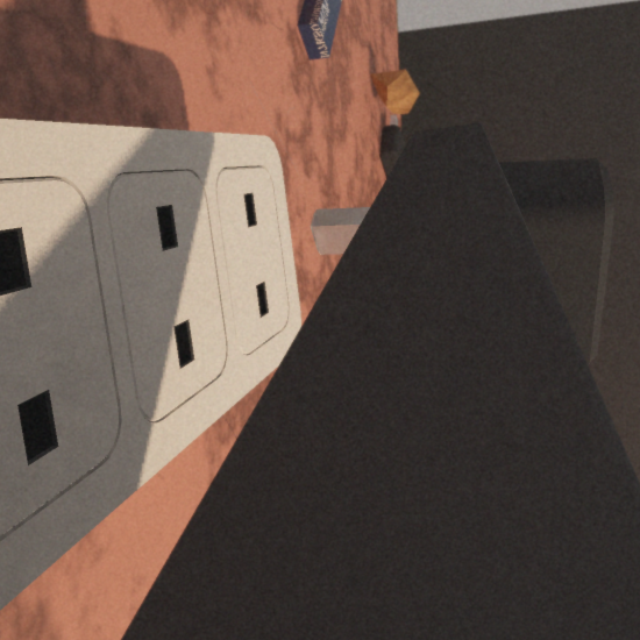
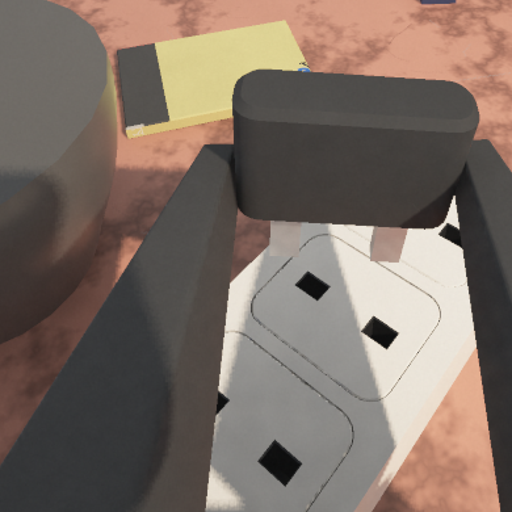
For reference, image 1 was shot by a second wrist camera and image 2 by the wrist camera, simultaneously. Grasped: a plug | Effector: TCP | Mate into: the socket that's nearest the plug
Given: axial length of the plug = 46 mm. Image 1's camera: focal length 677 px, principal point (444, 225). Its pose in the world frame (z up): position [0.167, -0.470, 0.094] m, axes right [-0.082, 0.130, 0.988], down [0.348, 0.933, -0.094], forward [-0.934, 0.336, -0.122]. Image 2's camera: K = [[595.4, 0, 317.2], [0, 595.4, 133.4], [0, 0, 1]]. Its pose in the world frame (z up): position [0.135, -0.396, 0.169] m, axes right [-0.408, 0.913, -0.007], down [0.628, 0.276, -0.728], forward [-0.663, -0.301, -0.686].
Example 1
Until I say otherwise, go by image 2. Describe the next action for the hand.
Swing the plug's rear end 4° to the left, pivoting on its tip. Roll it 37° clockwise, as seen from its rear end. Move the plug 3.1 mm to the right and 4.7 mm away from the viewer. Then guide it straight in.
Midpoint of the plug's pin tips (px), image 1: (329, 278)
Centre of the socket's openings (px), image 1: (176, 286)
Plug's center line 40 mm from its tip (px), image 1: (563, 270)
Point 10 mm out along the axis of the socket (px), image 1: (227, 281)
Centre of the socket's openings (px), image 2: (345, 308)
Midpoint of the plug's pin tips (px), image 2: (334, 252)
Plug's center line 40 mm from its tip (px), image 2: (353, 119)
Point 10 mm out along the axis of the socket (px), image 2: (346, 287)
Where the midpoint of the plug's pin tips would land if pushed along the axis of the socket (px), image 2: (332, 324)
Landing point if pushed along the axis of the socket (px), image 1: (160, 293)
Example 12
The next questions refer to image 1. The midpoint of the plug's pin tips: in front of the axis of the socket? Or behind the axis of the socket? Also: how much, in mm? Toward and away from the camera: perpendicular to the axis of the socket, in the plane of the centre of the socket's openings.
In front, 5.5 mm
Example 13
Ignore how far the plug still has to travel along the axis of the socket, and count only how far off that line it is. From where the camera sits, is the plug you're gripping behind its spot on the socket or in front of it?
In front
